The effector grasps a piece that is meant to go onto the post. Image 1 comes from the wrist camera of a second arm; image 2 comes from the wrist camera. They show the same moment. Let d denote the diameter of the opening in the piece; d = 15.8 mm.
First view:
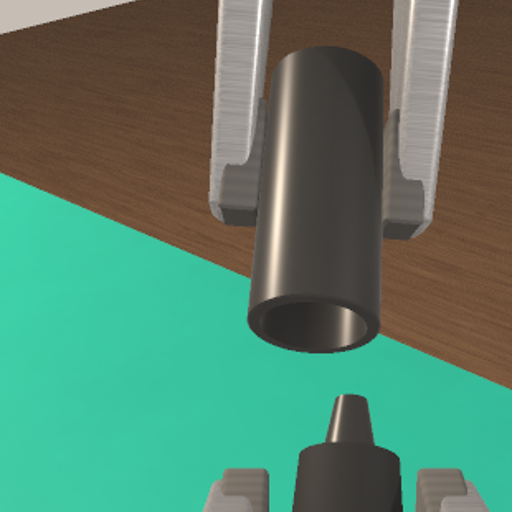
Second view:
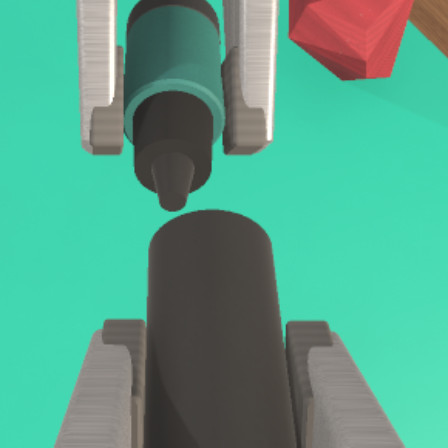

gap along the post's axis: 10.9 mm
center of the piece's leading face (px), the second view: [210, 251]
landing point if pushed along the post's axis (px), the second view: [208, 202]
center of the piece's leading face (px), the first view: [313, 326]
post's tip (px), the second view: [172, 202]
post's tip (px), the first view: [351, 400]
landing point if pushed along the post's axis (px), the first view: [309, 397]
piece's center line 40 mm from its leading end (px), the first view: [325, 113]
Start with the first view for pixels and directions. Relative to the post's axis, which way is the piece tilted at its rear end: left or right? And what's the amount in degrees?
0 deg
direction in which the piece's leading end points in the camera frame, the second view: [0.01, -0.60, 0.80]
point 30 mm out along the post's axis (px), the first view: [357, 219]
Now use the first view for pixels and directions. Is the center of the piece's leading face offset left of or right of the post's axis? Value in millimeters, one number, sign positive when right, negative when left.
-5.9
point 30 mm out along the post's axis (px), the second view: [172, 353]
